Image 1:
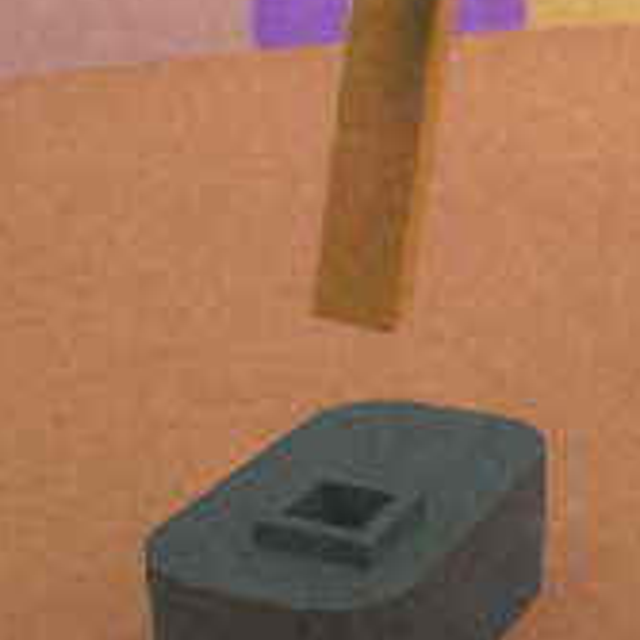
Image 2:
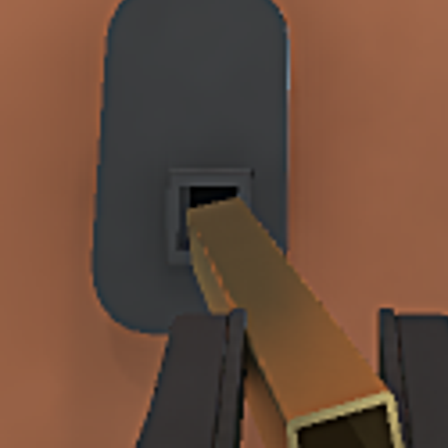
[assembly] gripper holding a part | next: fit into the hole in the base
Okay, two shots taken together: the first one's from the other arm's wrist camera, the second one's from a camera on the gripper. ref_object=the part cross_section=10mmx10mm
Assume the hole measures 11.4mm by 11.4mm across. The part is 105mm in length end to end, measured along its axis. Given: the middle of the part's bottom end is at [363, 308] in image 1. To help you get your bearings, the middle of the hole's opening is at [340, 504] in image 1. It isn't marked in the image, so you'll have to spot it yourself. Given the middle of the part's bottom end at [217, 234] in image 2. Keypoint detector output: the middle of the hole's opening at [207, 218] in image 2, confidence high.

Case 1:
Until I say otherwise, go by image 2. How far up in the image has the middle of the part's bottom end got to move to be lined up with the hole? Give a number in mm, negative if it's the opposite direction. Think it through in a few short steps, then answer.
Tip at [217, 234], hole at [207, 218]
Gap along the axis ≈ 26.5 mm
Pushed straight in, it lands at [229, 216]
Its miss has a component of 1.6 px up in the image
Scale that way ≈ 5.78 px/mm
Offset = 1.6 / 5.78 = 0.3 mm
Answer: -0.3
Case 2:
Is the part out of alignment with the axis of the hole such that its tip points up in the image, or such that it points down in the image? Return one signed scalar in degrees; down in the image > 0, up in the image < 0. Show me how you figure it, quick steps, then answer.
Tip at [217, 234]
50 mm back along its center line: [259, 308]
If it were straight, that would be at [186, 283]
The difference has a component of 25.7 px down in the image
At about 8.67 px/mm, that's 25.7 / 8.67 = 3.0 mm
Its rear end leans asin(3.0 / 50) = 3° that way, so its tip points up in the image
Answer: -3
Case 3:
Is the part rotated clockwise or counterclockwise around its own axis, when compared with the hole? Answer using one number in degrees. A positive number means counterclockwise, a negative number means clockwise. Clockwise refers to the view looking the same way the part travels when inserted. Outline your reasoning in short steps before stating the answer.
Across its tip, its midline runs from [189, 241] to [246, 227]
Matched to the hole, that would run from [189, 235] to [246, 233]
So it's rolled about 11° counterclockwise
Answer: +11
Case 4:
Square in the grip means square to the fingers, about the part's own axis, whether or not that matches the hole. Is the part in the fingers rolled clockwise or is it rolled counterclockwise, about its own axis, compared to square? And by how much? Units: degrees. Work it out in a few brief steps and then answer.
Across its tip, its midline runs from [189, 241] to [246, 227]
Square in the fingers, that would run from [189, 235] to [246, 233]
So it's rolled about 11° counterclockwise
Answer: counterclockwise, 11 degrees
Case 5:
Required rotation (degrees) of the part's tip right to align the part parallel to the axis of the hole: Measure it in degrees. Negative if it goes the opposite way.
+11
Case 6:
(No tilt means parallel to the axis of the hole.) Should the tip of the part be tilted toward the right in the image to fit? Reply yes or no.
yes
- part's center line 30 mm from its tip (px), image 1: [394, 68]
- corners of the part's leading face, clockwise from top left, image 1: [336, 283], [413, 302], [391, 335], [310, 315]
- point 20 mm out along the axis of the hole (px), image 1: [333, 356]
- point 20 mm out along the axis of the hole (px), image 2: [197, 231]
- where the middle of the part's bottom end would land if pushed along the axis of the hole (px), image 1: [370, 509]
